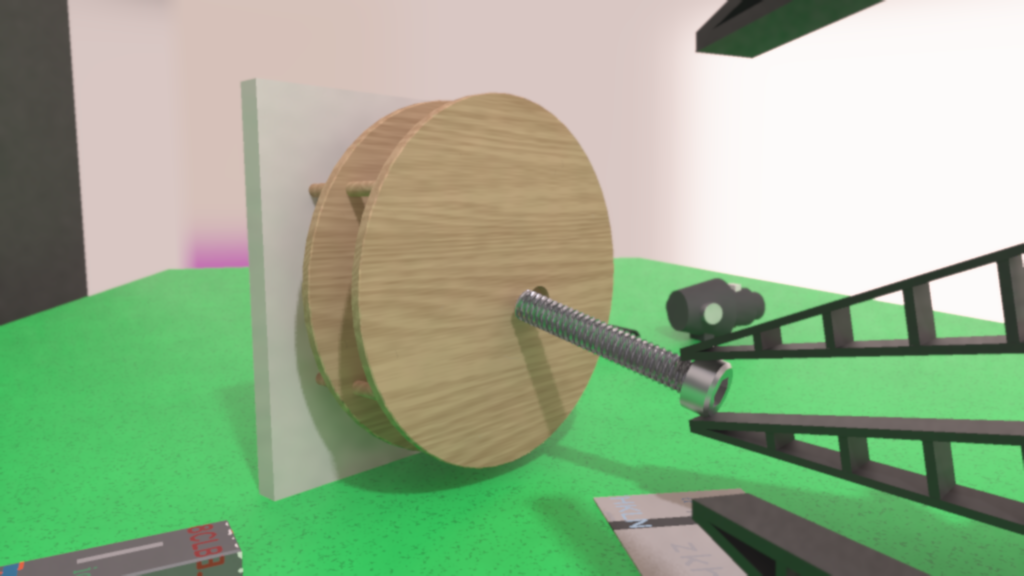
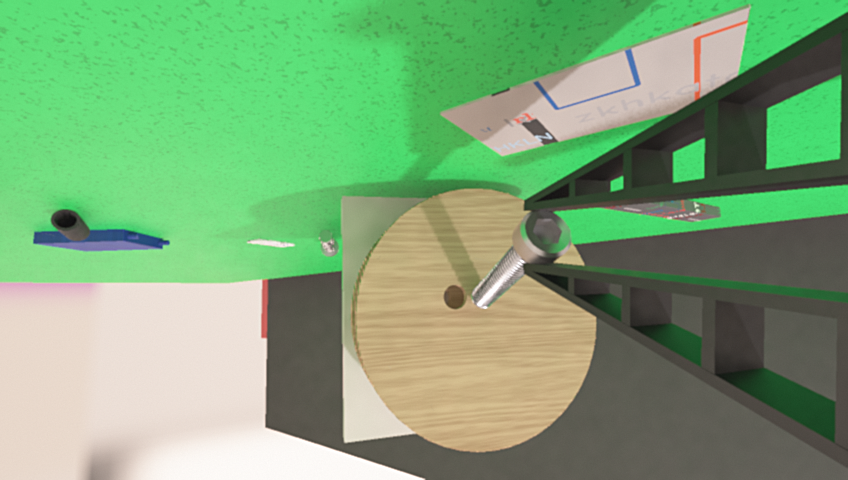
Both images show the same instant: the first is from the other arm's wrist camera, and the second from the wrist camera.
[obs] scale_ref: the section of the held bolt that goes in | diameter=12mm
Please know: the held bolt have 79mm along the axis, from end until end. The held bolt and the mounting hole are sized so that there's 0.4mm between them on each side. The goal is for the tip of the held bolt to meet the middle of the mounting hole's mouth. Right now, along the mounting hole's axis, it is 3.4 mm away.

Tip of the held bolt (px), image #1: [523, 304]
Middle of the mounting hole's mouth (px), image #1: [539, 302]
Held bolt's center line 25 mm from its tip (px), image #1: [578, 328]
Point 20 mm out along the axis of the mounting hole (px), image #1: [581, 306]
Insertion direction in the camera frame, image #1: [-0.74, -0.06, 0.67]
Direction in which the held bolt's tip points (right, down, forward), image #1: [-0.77, -0.33, 0.55]
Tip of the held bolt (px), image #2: [481, 297]
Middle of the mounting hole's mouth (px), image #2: [455, 296]
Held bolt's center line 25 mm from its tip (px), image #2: [497, 282]
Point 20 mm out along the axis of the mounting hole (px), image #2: [469, 296]
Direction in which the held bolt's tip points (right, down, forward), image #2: [-0.15, 0.42, 0.89]
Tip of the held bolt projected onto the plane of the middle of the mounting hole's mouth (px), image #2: [479, 297]
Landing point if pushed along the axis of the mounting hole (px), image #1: [516, 303]
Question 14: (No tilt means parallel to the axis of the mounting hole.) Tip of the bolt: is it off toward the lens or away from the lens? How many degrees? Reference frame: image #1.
Toward the lens, 8°
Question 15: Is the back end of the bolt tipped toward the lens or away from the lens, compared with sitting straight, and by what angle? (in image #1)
Away from the lens, 8°
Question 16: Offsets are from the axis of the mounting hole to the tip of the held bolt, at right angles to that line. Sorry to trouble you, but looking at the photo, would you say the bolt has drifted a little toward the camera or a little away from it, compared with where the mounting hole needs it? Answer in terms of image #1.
toward
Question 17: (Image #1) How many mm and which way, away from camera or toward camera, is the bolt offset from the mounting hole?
13.4 mm toward the camera.
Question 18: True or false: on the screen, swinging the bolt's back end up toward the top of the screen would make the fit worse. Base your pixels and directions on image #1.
False
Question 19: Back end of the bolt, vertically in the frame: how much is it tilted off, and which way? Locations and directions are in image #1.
15°, down
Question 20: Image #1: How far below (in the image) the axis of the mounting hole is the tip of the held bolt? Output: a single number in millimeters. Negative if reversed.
+1.3
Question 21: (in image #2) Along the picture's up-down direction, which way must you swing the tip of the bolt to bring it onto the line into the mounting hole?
Upward
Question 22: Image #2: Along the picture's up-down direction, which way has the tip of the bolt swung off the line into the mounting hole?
Downward
